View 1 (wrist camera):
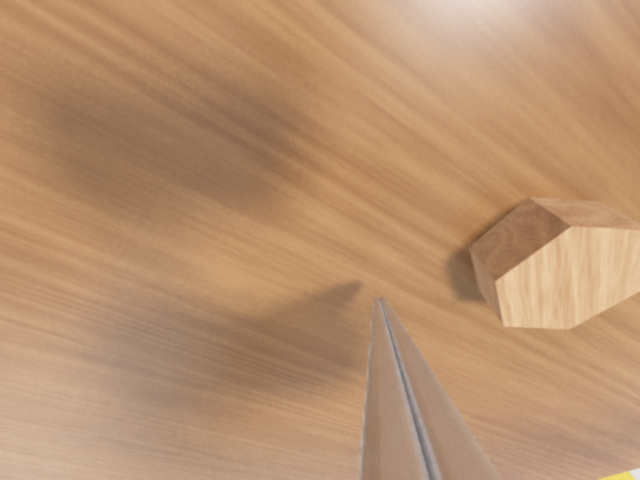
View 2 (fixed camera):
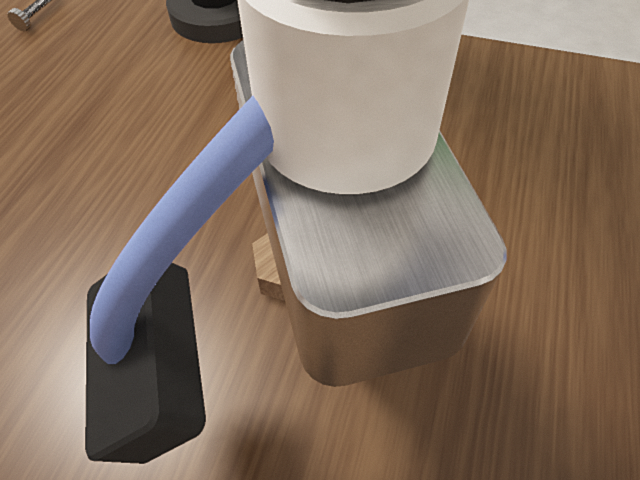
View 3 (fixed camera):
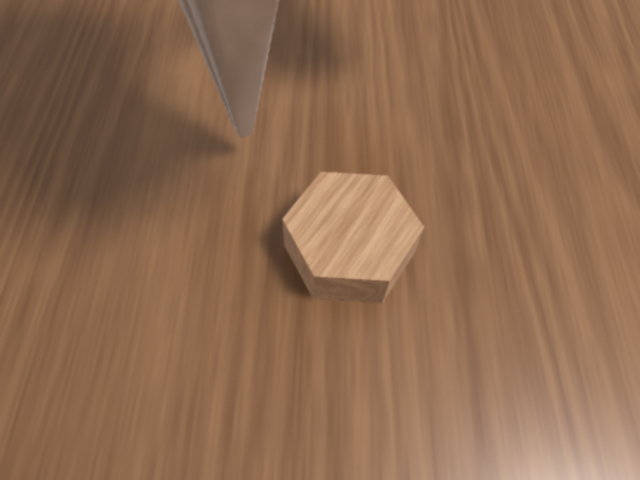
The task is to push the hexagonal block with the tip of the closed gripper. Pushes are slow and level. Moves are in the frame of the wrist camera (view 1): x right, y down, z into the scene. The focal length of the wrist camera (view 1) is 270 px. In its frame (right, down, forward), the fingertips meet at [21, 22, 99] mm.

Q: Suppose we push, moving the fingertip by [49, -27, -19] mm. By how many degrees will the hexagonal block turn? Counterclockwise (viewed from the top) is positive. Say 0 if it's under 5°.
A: -15

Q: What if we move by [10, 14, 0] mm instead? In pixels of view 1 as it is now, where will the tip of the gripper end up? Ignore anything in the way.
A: [405, 338]
